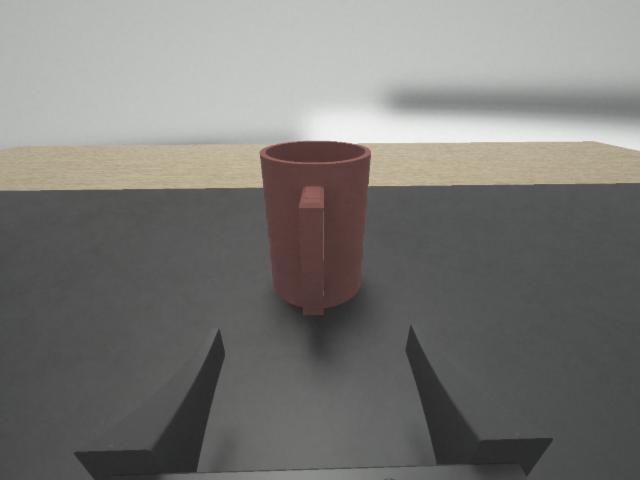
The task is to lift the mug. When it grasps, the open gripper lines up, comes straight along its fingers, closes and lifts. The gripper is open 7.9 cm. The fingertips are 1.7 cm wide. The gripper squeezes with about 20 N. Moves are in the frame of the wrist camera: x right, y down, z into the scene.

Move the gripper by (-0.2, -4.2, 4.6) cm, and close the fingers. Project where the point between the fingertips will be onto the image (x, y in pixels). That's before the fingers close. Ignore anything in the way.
(313, 240)

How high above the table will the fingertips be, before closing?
6.0 cm

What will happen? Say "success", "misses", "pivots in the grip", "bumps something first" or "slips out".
success

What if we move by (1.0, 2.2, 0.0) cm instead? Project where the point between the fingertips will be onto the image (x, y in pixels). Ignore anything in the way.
(339, 390)

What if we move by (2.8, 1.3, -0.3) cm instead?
(382, 373)

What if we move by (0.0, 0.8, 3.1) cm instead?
(316, 333)

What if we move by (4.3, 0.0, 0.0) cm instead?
(415, 339)

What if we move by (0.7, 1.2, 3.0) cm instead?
(330, 342)

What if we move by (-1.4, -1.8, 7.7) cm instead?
(297, 274)

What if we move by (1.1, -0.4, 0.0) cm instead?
(341, 329)
